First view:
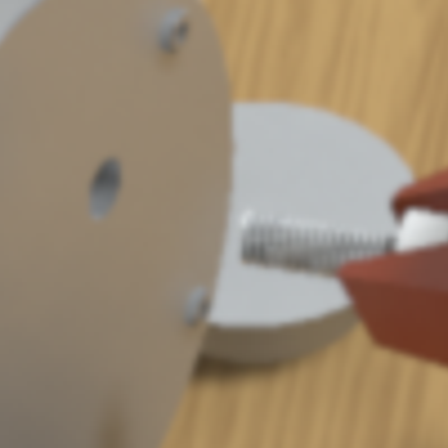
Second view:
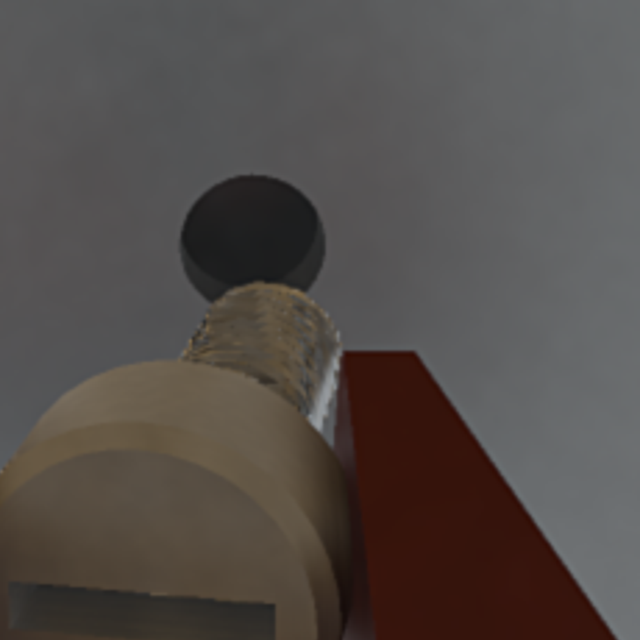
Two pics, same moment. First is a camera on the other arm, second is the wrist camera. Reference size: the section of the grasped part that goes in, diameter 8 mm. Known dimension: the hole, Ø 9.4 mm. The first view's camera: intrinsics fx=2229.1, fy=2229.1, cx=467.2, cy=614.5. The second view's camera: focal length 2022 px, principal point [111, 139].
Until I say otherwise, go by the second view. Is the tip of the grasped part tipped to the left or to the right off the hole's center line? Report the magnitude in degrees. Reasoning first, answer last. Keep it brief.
Tip at [269, 351]
30 mm back along its center line: [148, 599]
If it were straight, that would be at [314, 596]
The difference has a component of 164.7 px to the left
At about 25.83 px/mm, that's 164.7 / 25.83 = 6.4 mm
Its rear end leans asin(6.4 / 30) = 12° that way, so its tip points to the right
Final answer: Right, 12°
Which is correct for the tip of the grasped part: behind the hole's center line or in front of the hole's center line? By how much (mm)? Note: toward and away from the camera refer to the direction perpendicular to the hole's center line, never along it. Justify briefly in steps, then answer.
The second view: tip at [269, 351], hole at [252, 245]
The first view: tip at [244, 237], hole at [105, 188]
Let g be the gap along the axis, d the offset away from the second view's camera, and s the offset to the right in the second view
s ≈ -0.1 mm
In the second view it looks 5.7 mm out along the axis: 0.27 g + 0.96 d = 5.7
In the first view it looks 21.0 mm out along the axis: 0.9 g - 0.36 d - 0.25 s = 21.0
Solving: g = 23.1 mm, d = -0.6 mm
Final answer: In front, 0.6 mm
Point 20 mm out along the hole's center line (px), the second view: [270, 342]
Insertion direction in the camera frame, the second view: [0.02, -0.21, 0.98]
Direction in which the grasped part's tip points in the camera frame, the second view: [0.23, -0.22, 0.95]
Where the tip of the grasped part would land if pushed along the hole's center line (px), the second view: [249, 238]
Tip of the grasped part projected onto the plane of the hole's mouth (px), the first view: [106, 189]
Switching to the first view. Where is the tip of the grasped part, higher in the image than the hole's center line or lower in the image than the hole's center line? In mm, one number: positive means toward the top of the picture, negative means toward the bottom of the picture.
-0.2
